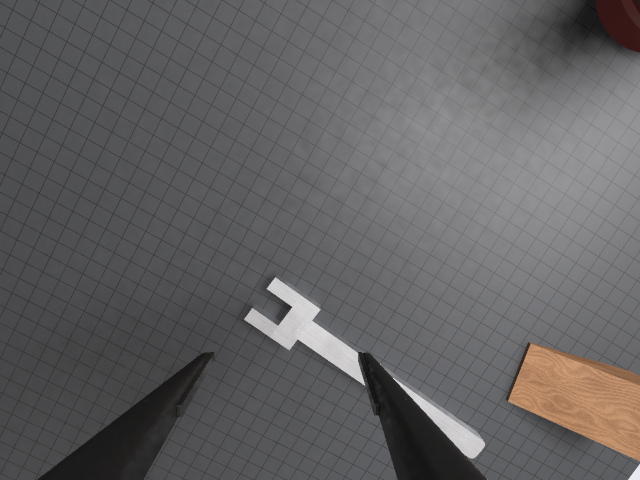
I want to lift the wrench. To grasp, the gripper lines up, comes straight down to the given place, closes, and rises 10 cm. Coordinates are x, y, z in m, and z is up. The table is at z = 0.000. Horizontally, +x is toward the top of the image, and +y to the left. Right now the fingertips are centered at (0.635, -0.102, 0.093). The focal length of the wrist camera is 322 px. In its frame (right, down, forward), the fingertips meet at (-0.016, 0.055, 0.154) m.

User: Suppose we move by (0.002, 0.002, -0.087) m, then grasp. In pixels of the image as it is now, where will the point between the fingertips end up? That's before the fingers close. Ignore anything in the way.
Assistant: (292, 297)

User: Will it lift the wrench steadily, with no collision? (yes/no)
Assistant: no
